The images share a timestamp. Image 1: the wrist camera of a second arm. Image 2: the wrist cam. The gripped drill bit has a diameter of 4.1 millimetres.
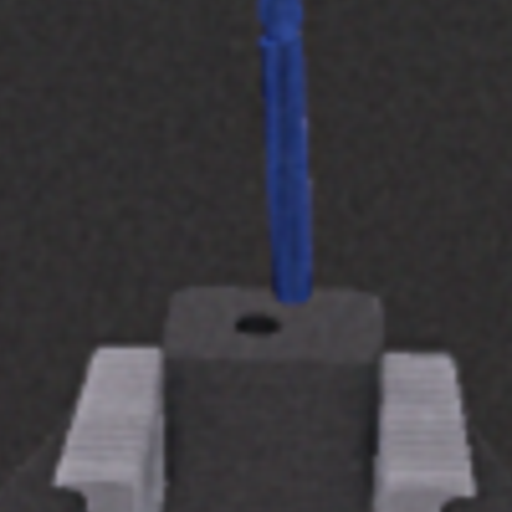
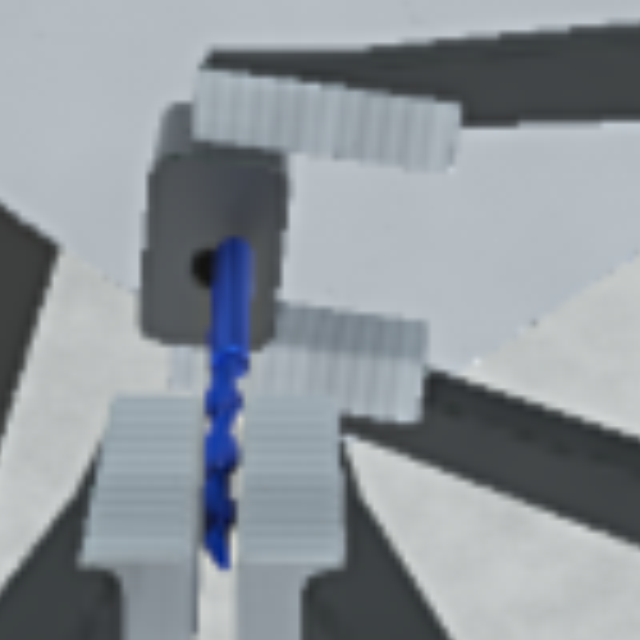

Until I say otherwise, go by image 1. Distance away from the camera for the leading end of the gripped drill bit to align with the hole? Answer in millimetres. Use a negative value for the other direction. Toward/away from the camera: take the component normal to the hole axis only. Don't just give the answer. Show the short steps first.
Image 1: leading end at [293, 297], hole at [258, 322]
Image 2: leading end at [233, 253], hole at [212, 269]
Let g be the gap along the axis, d the offset away from image 1's camera, and s the offset to the right in image 1
s ≈ 3.6 mm
In image 1 it looks 2.5 mm out along the axis: 0.88 g + 0.48 d - 0.01 s = 2.5
In image 2 it looks 2.1 mm across the axis (right is positive): -1.0 d - 0.02 s = 2.1
Solving: g = 4.1 mm, d = -2.2 mm
Final answer: 2.2
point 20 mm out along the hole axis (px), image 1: [258, 146]
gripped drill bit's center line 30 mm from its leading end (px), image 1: [279, 19]
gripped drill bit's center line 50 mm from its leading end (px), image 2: [222, 474]
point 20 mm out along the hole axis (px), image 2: [206, 336]
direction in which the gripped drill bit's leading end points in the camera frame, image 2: [0.04, -0.51, 0.86]
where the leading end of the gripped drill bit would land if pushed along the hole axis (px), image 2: [234, 240]
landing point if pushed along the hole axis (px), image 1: [292, 333]
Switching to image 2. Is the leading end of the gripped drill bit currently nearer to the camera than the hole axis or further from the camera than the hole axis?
nearer
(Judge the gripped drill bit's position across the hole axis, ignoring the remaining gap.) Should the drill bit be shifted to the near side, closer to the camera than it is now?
No
